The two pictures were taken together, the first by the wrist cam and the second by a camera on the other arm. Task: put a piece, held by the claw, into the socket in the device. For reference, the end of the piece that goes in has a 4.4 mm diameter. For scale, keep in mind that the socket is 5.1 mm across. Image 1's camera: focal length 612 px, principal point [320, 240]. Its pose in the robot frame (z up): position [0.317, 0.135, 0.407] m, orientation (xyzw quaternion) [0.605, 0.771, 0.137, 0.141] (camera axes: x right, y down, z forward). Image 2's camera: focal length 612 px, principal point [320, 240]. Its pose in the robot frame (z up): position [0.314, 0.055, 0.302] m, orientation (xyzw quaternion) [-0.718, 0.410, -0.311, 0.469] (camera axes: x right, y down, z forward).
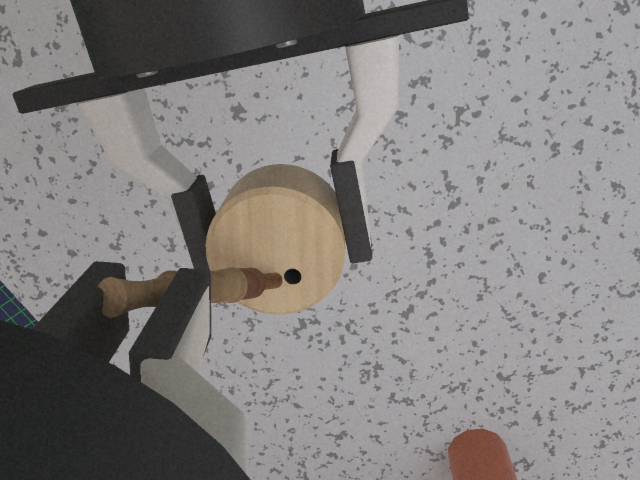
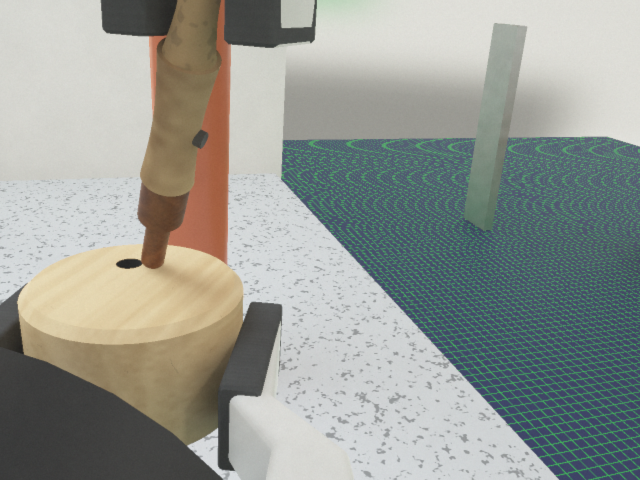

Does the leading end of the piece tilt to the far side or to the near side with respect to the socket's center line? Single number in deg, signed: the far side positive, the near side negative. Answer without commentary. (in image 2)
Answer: 30

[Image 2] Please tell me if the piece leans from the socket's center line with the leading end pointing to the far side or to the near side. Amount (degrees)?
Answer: 30° to the far side

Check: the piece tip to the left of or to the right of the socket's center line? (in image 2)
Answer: Right

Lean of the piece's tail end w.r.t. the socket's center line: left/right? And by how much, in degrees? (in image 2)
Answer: 7° right

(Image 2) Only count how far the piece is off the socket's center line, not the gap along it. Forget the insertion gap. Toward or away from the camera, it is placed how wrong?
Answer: Too much toward the camera
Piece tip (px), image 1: [276, 280]
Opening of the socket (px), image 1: [292, 276]
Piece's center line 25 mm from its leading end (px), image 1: [228, 285]
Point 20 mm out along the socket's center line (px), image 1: [285, 311]
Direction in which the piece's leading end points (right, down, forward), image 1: [0.40, 0.01, 0.92]
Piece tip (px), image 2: [152, 260]
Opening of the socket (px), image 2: [129, 263]
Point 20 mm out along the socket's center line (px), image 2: [123, 163]
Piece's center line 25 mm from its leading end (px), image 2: [169, 169]
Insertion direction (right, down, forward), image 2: [-0.06, 0.93, 0.36]
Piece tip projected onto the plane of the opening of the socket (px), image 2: [152, 265]
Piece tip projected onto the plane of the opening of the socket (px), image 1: [276, 278]
